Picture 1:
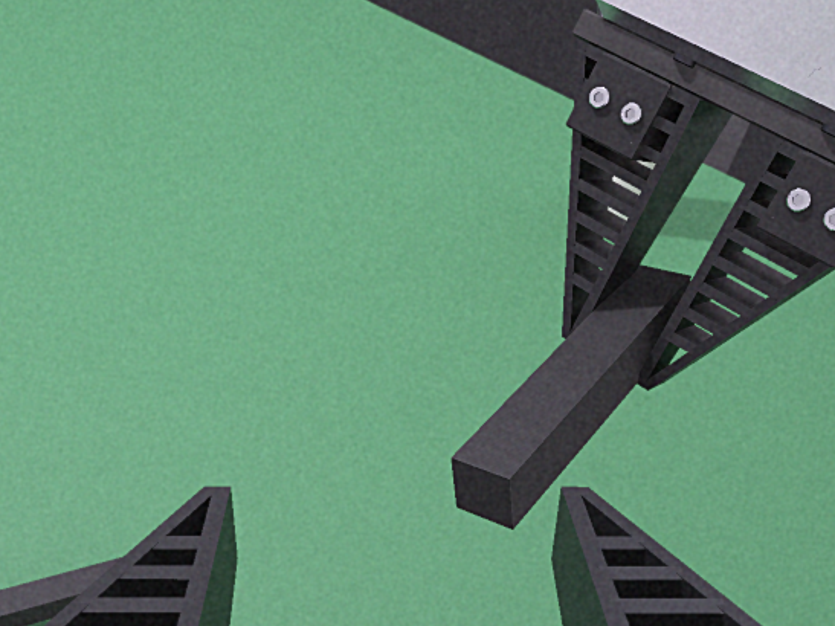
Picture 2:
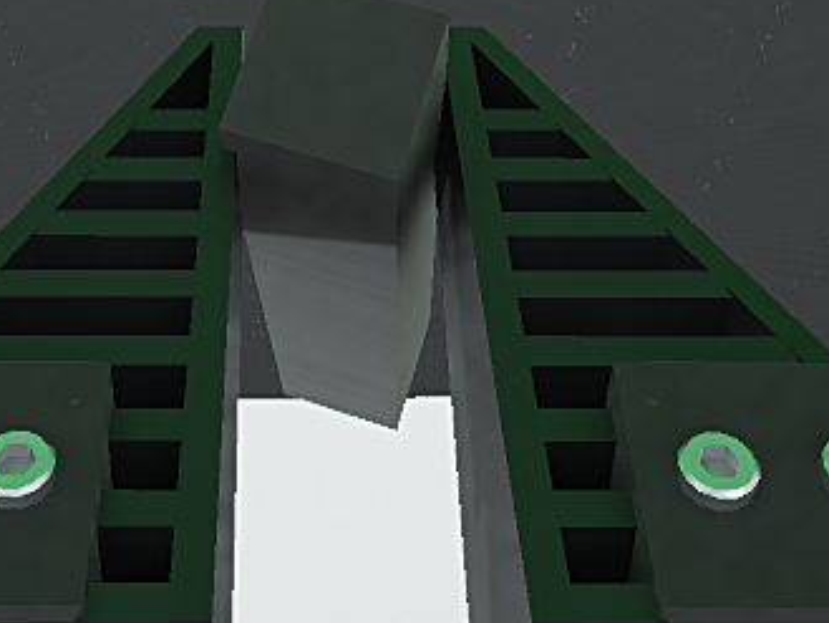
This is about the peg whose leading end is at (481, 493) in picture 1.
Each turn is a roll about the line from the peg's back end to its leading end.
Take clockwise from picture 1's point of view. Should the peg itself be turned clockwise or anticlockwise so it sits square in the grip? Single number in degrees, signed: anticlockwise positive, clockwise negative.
-18.3
